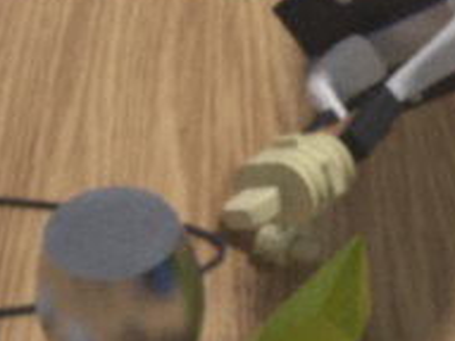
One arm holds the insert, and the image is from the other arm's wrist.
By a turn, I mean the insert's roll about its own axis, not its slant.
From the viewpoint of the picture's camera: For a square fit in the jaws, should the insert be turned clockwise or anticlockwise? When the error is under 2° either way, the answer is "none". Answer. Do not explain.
Anticlockwise
